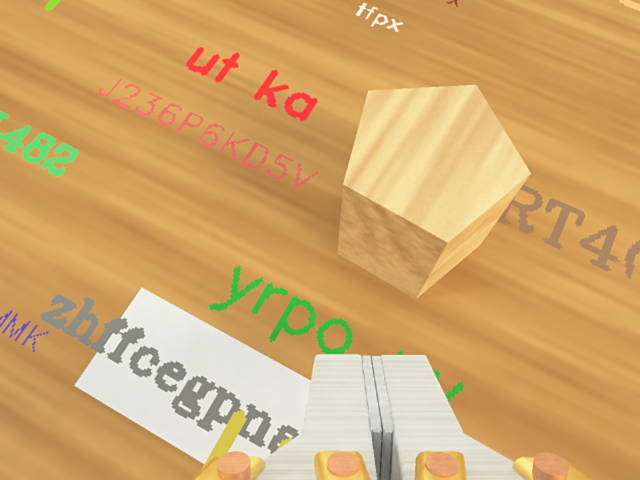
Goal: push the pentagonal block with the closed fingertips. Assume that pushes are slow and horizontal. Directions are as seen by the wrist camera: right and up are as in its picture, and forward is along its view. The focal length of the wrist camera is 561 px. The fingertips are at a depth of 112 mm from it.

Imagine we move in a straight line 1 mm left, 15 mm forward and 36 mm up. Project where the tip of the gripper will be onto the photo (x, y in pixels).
(359, 203)

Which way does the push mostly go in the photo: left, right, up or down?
up

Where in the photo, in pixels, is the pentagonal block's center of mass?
(417, 195)

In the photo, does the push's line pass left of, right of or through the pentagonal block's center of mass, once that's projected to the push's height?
Left of it

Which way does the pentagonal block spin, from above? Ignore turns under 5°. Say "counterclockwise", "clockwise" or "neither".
clockwise
